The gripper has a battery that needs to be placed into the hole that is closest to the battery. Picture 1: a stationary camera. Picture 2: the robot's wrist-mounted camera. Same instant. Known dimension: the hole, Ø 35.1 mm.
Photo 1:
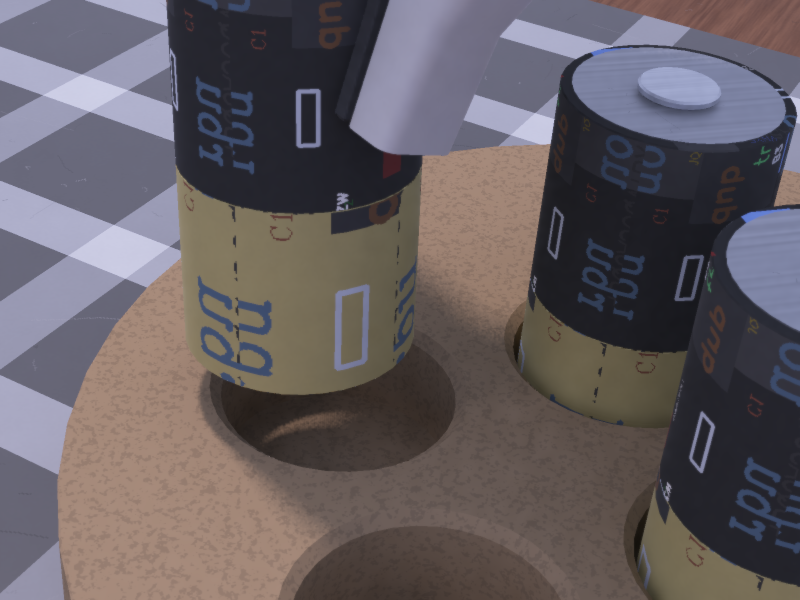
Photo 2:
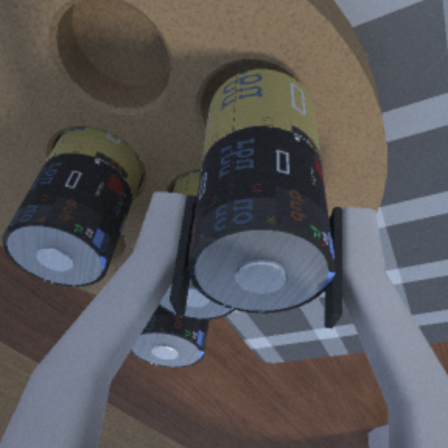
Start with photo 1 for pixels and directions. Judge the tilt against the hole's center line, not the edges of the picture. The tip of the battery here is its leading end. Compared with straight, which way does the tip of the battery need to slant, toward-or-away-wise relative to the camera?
Away from the camera
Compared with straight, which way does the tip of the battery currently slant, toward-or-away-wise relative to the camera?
Toward the camera
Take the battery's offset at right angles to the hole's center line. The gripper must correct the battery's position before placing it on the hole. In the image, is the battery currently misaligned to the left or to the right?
To the left
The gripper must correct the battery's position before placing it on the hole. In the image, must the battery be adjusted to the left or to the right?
To the right
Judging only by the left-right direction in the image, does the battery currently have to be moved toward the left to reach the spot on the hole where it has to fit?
No
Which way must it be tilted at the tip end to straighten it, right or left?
left
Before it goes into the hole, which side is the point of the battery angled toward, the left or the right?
It's angled toward the right.
